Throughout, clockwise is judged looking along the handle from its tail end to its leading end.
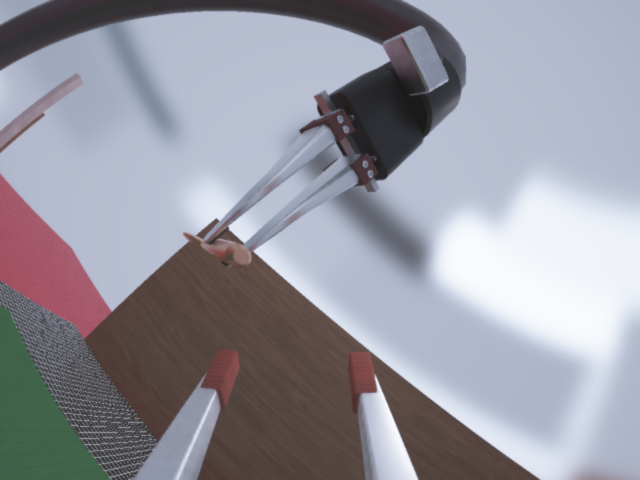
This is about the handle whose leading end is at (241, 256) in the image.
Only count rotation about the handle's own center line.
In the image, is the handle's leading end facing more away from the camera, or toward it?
toward
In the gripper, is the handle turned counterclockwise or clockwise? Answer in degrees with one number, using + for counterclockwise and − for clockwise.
-18
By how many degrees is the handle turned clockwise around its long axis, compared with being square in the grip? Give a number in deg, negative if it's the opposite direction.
18
